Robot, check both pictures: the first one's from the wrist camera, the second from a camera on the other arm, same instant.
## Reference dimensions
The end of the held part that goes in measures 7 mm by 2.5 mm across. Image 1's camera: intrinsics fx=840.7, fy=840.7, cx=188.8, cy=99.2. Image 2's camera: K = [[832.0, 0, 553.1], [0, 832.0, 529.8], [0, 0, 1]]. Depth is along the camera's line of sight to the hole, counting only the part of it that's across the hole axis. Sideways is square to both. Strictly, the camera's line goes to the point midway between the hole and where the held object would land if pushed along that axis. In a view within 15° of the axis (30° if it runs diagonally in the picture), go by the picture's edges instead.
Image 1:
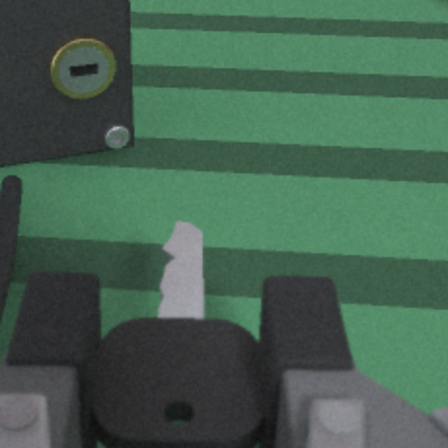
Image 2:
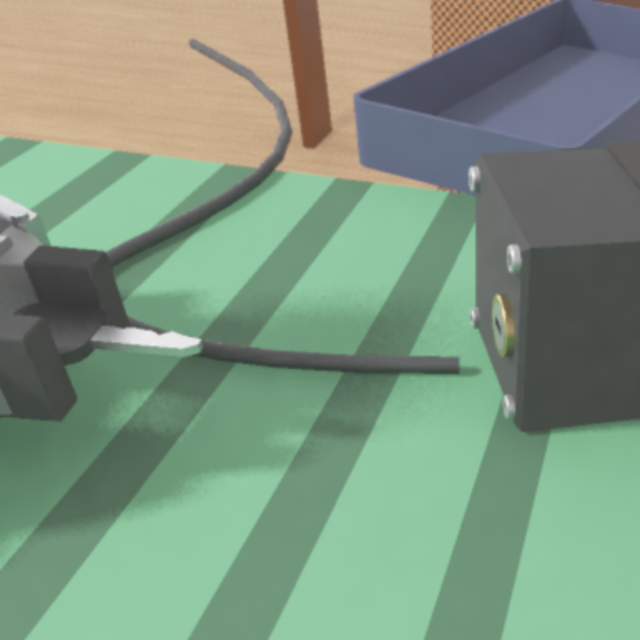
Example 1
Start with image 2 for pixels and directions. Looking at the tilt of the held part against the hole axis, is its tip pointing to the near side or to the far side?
Near side
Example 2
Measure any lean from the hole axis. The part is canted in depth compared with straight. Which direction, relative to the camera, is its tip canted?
Toward the camera
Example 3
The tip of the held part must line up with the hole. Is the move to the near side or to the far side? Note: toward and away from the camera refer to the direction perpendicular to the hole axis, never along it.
Far side
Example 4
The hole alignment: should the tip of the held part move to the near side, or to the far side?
Far side
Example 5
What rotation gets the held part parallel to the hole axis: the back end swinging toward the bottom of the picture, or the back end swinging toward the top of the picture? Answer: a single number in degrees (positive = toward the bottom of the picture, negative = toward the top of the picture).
+9
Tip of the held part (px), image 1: [182, 227]
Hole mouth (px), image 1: [84, 70]
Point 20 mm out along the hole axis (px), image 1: [100, 103]
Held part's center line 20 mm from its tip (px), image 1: [180, 301]
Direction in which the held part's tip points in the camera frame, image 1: [0.00, -0.44, 0.90]
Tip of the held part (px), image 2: [200, 345]
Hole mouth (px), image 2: [498, 326]
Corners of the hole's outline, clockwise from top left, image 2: [495, 314], [501, 328], [501, 337], [495, 324]
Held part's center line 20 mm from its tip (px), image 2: [121, 338]
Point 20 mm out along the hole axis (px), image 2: [426, 332]
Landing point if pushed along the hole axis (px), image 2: [500, 321]
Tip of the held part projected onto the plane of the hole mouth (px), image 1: [91, 59]
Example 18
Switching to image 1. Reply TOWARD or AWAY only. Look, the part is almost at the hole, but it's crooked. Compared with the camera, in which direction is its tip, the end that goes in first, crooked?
AWAY
